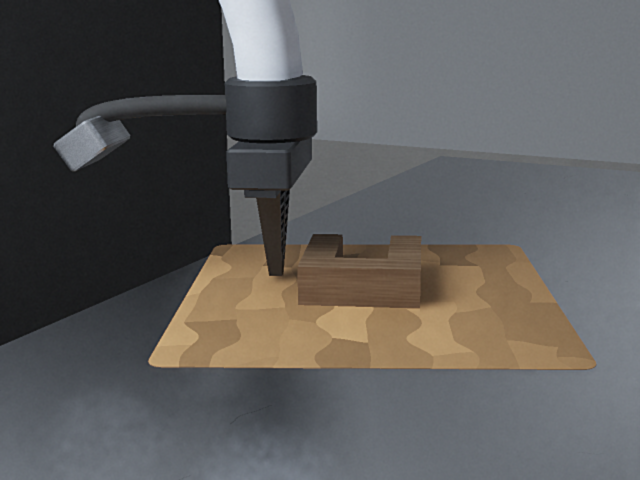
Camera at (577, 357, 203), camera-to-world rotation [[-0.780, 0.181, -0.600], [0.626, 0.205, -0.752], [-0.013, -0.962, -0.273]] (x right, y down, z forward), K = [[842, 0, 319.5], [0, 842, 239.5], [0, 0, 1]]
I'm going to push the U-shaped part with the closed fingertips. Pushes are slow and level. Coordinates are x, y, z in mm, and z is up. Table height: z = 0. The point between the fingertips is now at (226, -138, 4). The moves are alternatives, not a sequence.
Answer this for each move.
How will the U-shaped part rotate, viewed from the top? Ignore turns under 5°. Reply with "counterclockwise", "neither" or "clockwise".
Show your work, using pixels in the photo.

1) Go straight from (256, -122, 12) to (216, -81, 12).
Center of mass: (362, 271)
Path: (254, 277) to (334, 279)
Looking along the push, its line passes 16 mm right of the center of mass.
Pushing on the right turns it counterclockwise.
Answer: counterclockwise

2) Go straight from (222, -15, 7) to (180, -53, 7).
Center of mass: (362, 271)
Path: (393, 313) to (398, 285)
Looking along the push, its line passes 26 mm right of the center of mass.
Pushing on the right turns it counterclockwise.
Answer: counterclockwise

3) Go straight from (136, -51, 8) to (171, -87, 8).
Center of mass: (362, 271)
Path: (443, 272) to (374, 270)
Looking along the push, its line passes 20 mm right of the center of mass.
Pushing on the right turns it counterclockwise.
Answer: counterclockwise
